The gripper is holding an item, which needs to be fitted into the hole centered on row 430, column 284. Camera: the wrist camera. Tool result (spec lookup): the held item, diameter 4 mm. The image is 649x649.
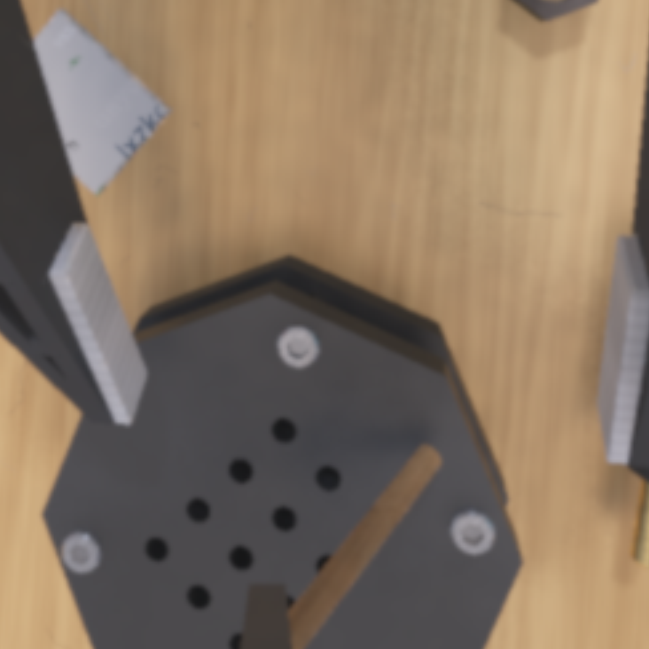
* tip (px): (430, 455)
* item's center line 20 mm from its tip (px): (360, 546)
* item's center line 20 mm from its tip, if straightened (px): (435, 532)
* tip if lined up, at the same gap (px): (280, 443)
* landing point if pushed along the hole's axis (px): (429, 442)

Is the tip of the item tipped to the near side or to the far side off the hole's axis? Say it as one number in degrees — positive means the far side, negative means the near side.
-20.6

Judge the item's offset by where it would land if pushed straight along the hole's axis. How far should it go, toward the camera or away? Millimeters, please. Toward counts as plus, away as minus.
-2.7 mm

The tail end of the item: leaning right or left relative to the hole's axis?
left

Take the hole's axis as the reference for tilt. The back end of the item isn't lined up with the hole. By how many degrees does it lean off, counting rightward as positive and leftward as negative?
-28.4°
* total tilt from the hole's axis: 34.6 degrees
